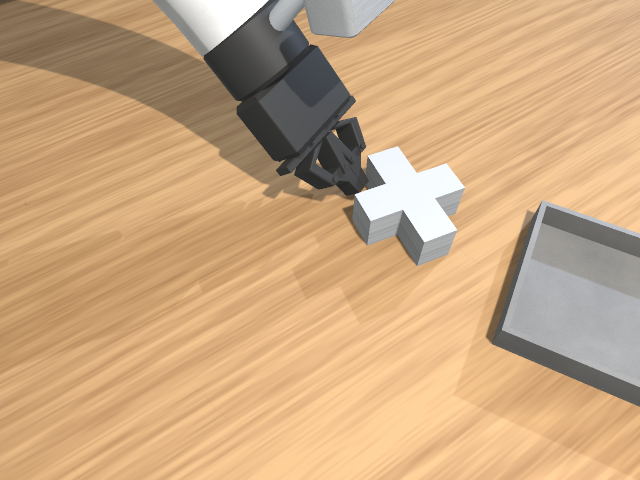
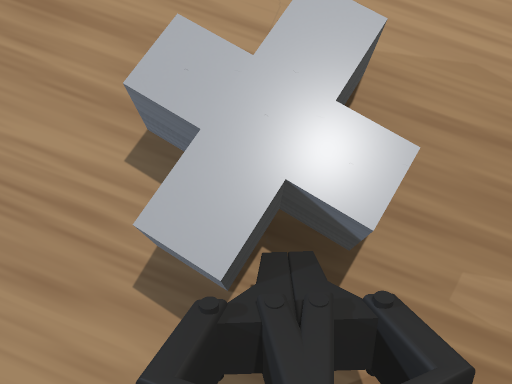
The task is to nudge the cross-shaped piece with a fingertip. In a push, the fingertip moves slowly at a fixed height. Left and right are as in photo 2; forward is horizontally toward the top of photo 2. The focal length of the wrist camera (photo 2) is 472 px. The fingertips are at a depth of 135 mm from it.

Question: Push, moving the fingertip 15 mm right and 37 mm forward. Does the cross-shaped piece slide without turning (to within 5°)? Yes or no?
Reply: No

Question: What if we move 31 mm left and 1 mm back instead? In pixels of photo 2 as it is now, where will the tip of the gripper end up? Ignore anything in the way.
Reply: (180, 280)

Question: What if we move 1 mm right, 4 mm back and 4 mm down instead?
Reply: (290, 292)
